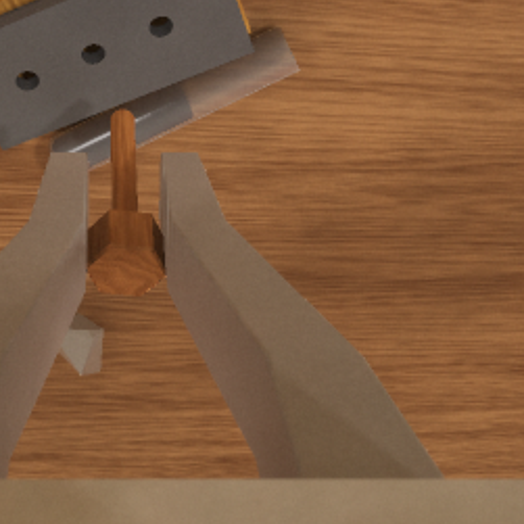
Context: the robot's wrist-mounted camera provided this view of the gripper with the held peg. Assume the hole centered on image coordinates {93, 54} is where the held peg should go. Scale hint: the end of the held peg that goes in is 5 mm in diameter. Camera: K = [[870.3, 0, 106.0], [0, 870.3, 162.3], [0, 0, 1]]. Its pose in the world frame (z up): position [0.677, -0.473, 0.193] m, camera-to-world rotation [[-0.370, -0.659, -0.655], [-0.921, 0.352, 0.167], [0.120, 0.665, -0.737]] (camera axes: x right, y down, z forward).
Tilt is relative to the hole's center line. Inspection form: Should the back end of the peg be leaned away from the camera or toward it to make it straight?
The back end should be leaned 2° away from the camera.
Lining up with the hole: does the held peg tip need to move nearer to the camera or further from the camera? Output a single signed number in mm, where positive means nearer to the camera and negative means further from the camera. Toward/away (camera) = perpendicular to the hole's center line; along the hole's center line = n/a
6.6
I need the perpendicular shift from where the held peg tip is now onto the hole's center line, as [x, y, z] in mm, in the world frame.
[7.2, 1.9, 0.0]
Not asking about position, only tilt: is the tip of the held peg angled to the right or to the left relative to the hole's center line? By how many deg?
7 degrees right
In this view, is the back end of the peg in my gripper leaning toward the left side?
Yes
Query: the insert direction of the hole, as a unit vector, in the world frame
[0.00, 0.00, -1.00]
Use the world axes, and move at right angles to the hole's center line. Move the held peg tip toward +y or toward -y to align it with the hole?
+y
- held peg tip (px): (122, 118)
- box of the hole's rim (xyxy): [81, 44, 105, 64]
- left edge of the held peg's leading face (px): (111, 120)
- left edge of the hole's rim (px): (81, 56)
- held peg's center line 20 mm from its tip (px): (124, 182)
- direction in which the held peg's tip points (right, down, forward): [0.00, -0.66, 0.75]
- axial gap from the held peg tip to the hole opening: 15.9 mm
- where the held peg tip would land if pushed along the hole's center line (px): (113, 74)
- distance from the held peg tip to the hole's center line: 7.4 mm
